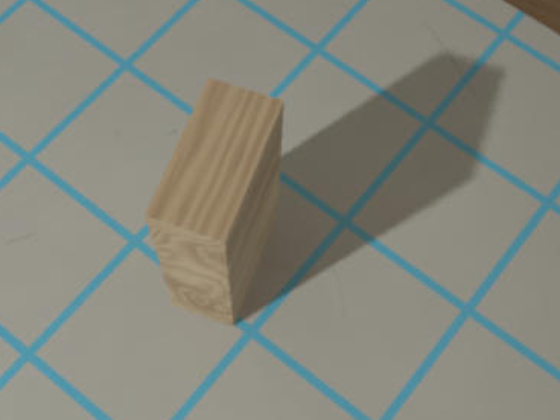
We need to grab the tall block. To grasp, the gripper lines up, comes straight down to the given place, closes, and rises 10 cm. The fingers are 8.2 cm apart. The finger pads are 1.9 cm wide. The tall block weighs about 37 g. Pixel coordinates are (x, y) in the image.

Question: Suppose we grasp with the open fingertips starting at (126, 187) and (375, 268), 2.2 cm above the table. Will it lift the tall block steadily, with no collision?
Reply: Yes.
